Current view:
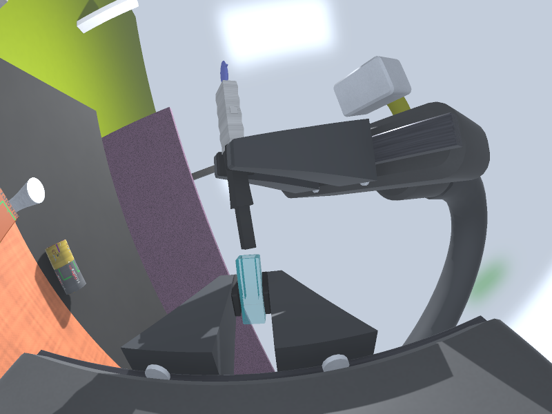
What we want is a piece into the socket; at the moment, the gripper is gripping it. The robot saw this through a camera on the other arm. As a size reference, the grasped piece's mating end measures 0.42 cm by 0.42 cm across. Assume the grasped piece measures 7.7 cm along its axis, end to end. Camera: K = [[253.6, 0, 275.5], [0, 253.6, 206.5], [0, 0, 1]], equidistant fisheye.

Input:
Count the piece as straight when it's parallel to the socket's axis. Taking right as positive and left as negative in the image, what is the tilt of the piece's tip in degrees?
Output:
4°
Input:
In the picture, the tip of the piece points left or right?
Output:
right
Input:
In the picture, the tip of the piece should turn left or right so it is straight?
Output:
left
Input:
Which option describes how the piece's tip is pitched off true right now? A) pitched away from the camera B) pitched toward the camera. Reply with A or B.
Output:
B
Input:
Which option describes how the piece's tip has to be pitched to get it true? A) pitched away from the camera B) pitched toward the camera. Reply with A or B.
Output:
A
